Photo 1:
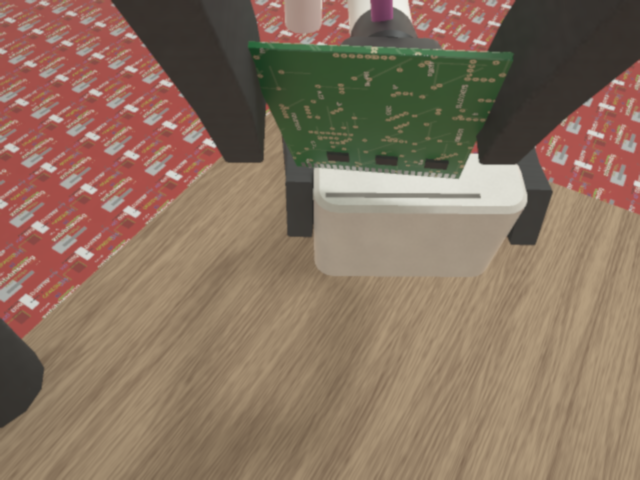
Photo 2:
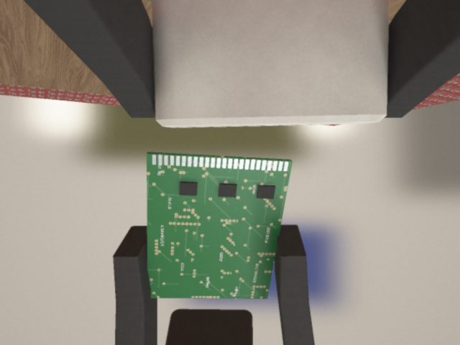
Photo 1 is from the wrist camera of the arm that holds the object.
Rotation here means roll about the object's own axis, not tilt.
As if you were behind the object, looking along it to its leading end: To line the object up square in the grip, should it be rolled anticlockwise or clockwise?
Anticlockwise

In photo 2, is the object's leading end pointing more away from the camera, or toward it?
Toward

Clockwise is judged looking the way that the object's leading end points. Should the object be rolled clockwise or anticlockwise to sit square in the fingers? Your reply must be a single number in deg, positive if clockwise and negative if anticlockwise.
-7
